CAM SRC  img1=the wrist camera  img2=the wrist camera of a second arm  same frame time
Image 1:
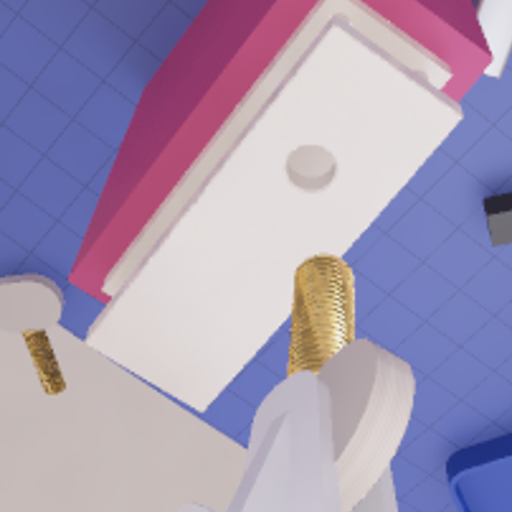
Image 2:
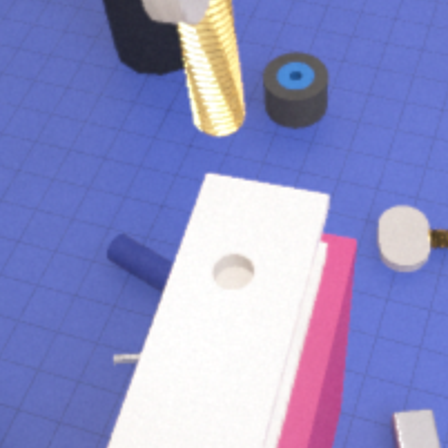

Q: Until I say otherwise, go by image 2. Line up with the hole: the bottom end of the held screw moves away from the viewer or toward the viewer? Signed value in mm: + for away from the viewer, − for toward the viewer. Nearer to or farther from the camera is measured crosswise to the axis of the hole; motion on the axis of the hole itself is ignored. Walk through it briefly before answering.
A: Image 2: tip at (220, 118), hole at (233, 270)
Image 1: tip at (324, 278), hole at (310, 168)
Let g be the gap along the axis, d the offset away from image 2's camera, and s the offset to the right in image 2
s ≈ 1.8 mm
In image 2 it looks 30.1 mm out along the axis: 0.53 g + 0.85 d - 0.01 s = 30.1
In image 1 it looks 17.9 mm out along the axis: 0.45 g - 0.87 d + 0.2 s = 17.9
Solving: g = 48.7 mm, d = 5.0 mm
Answer: -5.0
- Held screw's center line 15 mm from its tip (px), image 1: (322, 329)
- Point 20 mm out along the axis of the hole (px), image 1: (308, 216)
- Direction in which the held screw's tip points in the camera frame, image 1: [0.01, -0.38, 0.92]
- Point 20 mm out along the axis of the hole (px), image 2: (226, 223)
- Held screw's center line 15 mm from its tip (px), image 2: (211, 61)
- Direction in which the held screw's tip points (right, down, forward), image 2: [0.05, 0.50, 0.86]
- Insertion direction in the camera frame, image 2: [0.04, 0.49, 0.87]
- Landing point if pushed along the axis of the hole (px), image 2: (237, 253)
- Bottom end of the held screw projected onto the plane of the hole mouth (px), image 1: (325, 150)
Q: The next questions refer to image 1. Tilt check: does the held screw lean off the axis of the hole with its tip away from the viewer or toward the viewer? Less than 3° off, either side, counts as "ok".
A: ok
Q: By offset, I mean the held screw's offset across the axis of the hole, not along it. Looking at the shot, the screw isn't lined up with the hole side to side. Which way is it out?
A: Right
